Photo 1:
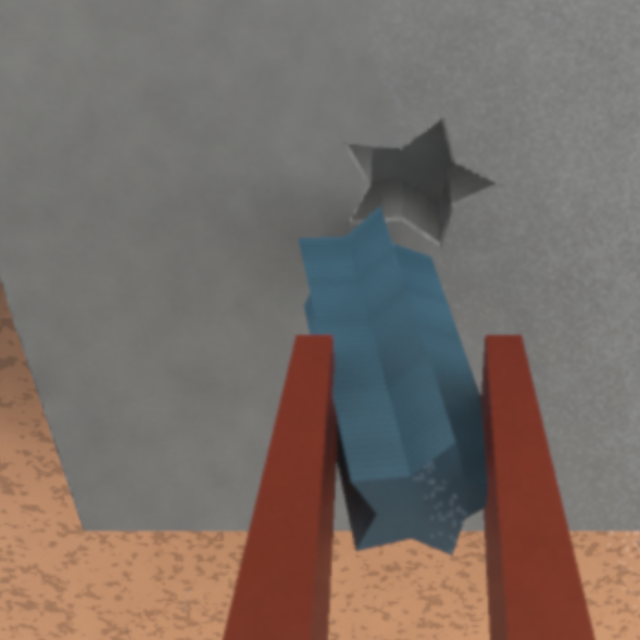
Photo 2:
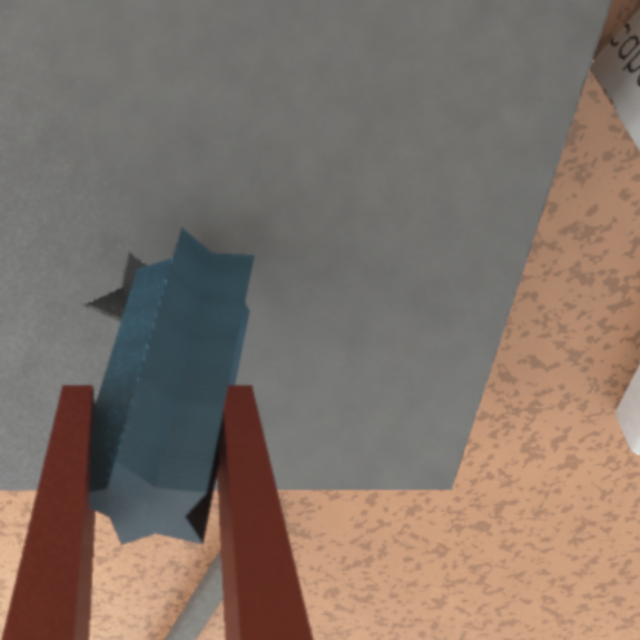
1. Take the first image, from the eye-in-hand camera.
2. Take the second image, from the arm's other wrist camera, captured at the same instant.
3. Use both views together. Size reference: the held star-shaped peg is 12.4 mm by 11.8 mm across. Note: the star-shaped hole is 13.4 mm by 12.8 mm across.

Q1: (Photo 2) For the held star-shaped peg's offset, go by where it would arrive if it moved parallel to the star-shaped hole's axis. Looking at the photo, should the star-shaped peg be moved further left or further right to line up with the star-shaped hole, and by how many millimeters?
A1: Further left, 5 mm

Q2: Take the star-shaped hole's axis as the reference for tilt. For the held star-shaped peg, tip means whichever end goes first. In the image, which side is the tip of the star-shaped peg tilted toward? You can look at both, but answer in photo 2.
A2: Right

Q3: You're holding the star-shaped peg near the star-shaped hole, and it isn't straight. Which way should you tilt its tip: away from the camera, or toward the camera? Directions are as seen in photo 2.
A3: away

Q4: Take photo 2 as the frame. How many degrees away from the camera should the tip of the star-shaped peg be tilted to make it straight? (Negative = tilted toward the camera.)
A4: 4°

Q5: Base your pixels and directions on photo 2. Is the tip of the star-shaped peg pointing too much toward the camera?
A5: Yes

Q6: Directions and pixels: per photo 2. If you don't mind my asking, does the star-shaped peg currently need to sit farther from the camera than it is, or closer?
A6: farther
